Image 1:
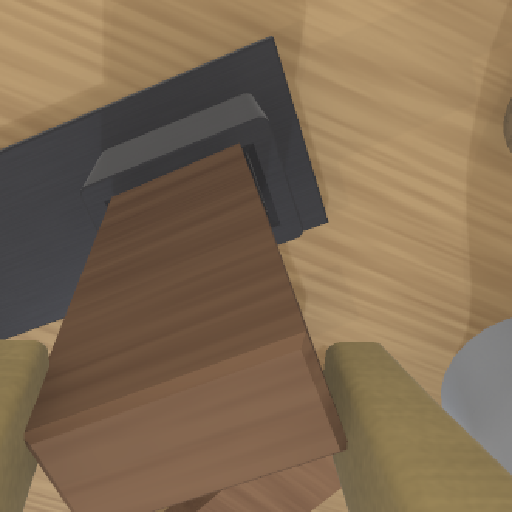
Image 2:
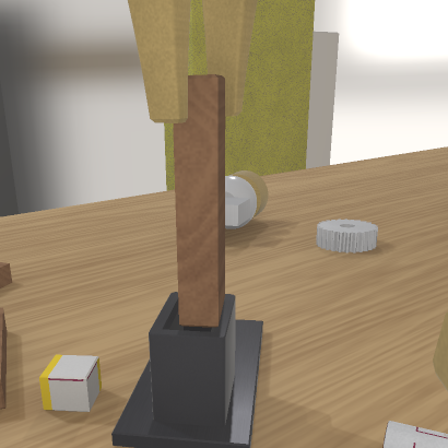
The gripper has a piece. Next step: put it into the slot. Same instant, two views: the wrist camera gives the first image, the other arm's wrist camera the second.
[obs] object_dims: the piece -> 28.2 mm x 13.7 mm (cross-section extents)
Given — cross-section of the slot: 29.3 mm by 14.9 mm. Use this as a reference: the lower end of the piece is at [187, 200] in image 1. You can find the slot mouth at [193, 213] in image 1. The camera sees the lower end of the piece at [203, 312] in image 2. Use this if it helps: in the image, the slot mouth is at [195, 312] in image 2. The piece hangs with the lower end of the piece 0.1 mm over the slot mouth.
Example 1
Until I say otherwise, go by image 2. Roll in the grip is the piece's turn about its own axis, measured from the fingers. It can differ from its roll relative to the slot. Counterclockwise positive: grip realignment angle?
-23°

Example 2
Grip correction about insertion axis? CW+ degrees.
+23°

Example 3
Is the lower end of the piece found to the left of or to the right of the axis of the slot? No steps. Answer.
Right

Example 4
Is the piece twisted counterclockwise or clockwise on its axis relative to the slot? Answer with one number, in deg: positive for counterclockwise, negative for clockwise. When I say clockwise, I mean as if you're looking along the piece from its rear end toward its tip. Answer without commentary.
2

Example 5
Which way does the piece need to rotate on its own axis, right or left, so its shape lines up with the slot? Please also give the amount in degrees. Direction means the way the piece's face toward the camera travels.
2° left

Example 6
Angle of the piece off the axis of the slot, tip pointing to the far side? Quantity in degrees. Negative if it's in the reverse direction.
0
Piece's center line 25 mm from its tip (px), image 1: [187, 241]
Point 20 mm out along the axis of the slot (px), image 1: [193, 246]
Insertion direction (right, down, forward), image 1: [0.00, -0.46, 0.89]
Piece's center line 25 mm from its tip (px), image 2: [202, 247]
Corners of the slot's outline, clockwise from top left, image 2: [182, 297], [219, 298], [209, 329], [167, 327]
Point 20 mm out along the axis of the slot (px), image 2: [194, 261]
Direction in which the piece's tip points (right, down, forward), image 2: [0.03, 0.93, 0.36]
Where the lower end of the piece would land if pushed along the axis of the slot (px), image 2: [203, 312]
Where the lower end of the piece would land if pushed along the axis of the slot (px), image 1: [187, 200]
